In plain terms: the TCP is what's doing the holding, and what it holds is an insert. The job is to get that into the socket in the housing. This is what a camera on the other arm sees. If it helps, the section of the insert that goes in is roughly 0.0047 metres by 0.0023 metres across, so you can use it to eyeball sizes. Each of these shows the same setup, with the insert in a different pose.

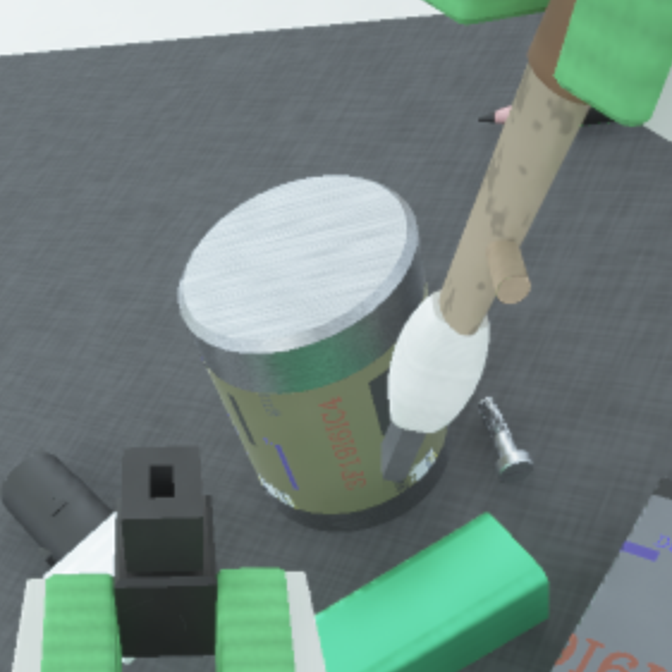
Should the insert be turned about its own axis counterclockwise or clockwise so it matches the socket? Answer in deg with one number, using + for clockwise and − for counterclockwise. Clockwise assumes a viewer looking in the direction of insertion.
-7
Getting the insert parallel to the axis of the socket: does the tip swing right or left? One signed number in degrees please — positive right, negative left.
8
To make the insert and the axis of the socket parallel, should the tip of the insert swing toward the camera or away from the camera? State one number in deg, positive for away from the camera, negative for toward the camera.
2
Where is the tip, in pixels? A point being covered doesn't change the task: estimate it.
(389, 470)
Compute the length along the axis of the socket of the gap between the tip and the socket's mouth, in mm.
0.8

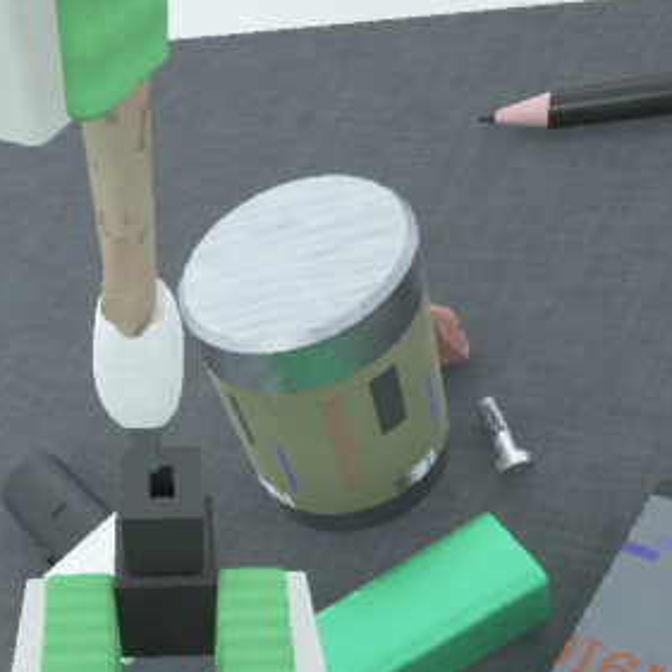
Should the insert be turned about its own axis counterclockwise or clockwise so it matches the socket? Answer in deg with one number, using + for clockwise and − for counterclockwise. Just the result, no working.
-2
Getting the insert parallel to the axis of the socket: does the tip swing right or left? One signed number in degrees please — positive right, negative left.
-1
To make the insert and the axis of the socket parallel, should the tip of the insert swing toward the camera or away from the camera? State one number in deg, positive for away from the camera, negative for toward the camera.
-9
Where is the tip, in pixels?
(148, 458)
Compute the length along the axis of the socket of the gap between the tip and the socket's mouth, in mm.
7.8
